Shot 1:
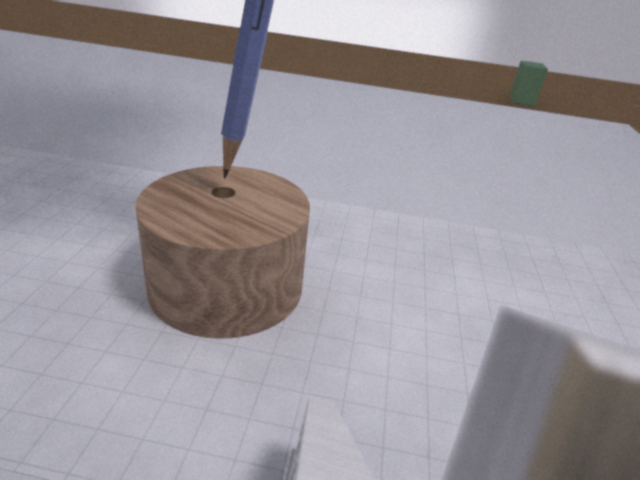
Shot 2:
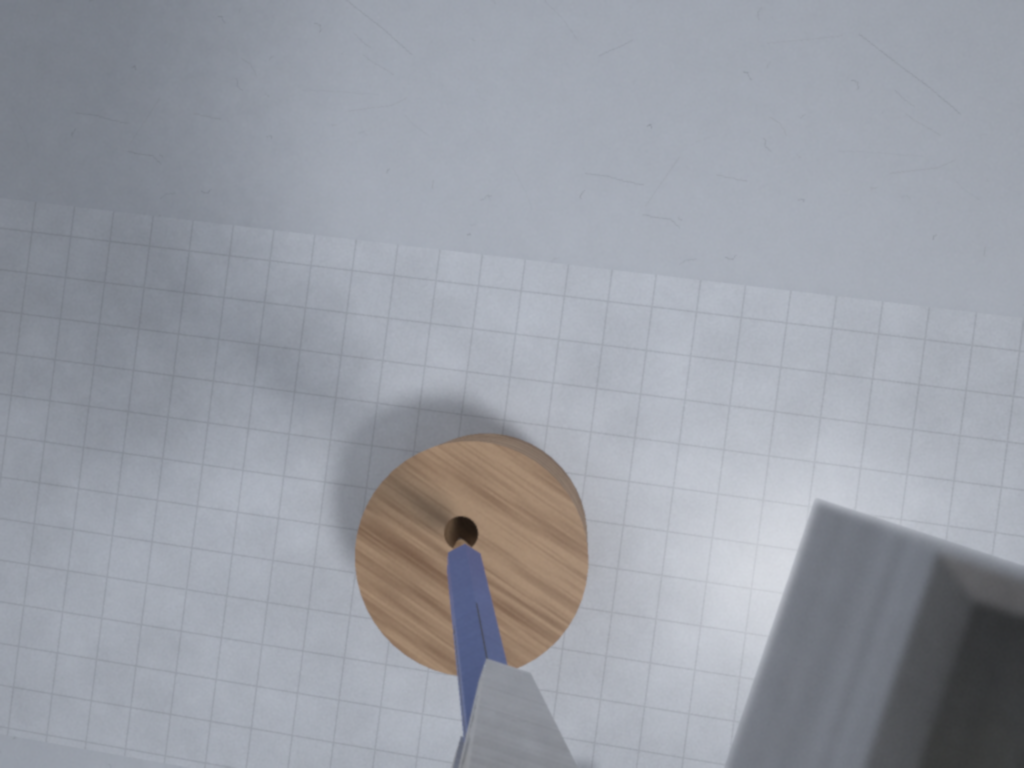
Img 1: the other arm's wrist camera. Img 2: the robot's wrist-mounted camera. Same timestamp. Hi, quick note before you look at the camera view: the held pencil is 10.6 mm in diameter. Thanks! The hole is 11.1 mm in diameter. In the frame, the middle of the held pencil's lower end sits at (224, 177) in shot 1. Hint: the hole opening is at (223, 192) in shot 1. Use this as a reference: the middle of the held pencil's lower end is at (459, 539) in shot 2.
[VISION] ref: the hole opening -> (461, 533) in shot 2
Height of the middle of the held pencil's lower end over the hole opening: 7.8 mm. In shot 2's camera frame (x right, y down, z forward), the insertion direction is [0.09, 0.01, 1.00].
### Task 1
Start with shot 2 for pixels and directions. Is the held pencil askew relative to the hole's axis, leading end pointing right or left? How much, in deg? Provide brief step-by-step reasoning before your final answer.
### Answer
Leading end at (459, 539)
50 mm back along its center line: (469, 597)
If it were straight, that would be at (429, 577)
The difference has a component of 39.1 px right
At about 4.0 px/mm, that's 39.1 / 4.0 = 9.8 mm
Its rear end leans asin(9.8 / 50) = 11° that way, so its leading end points left
Final answer: 11° left

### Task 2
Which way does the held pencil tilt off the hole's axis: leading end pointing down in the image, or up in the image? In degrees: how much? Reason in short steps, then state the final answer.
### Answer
Leading end at (459, 539)
50 mm back along its center line: (469, 597)
If it were straight, that would be at (429, 577)
The difference has a component of 20.8 px down in the image
At about 4.04 px/mm, that's 20.8 / 4.04 = 5.1 mm
Its rear end leans asin(5.1 / 50) = 6° that way, so its leading end points up in the image
Final answer: 6° up

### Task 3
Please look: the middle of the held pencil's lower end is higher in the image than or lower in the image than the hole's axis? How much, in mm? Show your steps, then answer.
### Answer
Leading end at (459, 539), hole at (461, 533)
Gap along the axis ≈ 7.8 mm
Pushed straight in, it lands at (463, 535)
Its miss has a component of 1.6 px down in the image
Scale that way ≈ 3.14 px/mm
Offset = 1.6 / 3.14 = 0.5 mm
Final answer: 0.5 mm lower

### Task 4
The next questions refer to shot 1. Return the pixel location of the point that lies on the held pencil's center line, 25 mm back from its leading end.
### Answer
(234, 128)

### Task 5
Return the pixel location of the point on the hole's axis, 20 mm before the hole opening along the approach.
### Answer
(222, 151)

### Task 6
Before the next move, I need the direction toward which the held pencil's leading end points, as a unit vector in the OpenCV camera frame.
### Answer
[-0.29, 0.74, 0.61]

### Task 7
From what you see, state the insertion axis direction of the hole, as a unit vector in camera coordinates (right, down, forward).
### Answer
[-0.10, 0.83, 0.54]

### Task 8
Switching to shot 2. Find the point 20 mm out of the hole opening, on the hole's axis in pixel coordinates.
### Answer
(451, 545)

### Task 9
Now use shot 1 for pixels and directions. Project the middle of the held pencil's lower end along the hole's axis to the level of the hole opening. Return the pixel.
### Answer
(224, 193)
